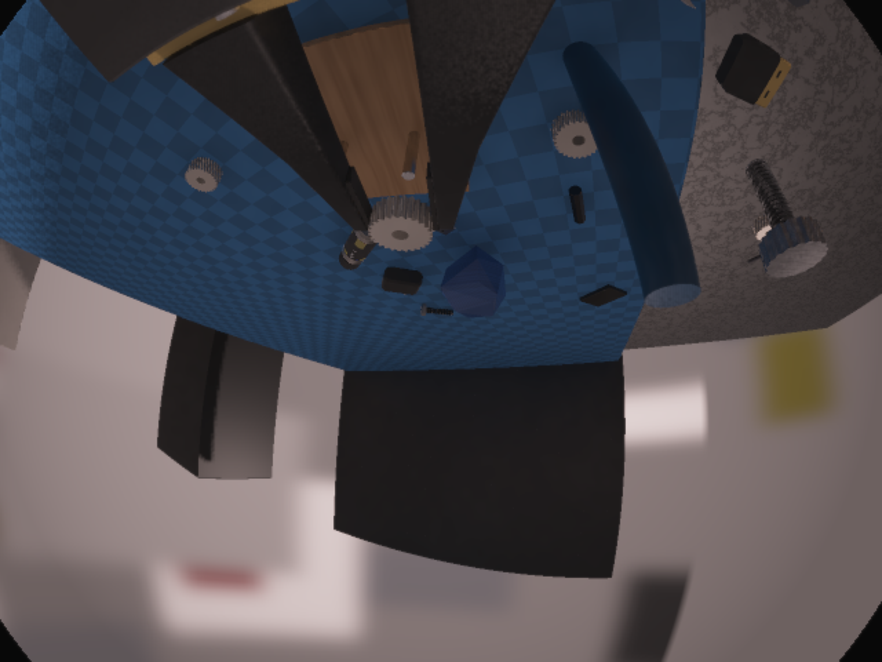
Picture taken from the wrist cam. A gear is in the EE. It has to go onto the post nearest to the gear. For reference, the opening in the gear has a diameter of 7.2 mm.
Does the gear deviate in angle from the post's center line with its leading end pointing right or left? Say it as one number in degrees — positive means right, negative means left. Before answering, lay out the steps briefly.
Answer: Leading end at (402, 214)
10 mm back along its center line: (400, 233)
If it were straight, that would be at (400, 233)
The difference has a component of 0.0 px left
At about 2.4 px/mm, that's 0.0 / 2.4 = 0.0 mm
Its rear end leans asin(0.0 / 10) = 0° that way
Final answer: 0
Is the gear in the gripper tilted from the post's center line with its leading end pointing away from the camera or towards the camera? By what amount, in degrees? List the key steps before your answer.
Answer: Leading end at (402, 214)
10 mm back along its center line: (400, 233)
If it were straight, that would be at (400, 233)
The difference has a component of 0.0 px away from the camera
At about 1.29 px/mm, that's 0.0 / 1.29 = 0.0 mm
Its rear end leans asin(0.0 / 10) = 0° that way
Final answer: 0°
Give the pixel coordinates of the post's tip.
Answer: (408, 176)
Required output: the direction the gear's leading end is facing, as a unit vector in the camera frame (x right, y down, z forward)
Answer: [0.06, -0.96, 0.29]
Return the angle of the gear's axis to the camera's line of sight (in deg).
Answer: 54
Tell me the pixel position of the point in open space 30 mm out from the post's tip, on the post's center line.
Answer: (401, 227)
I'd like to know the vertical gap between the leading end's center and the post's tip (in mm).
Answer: 23.6
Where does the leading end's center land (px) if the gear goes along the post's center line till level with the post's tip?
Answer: (408, 175)
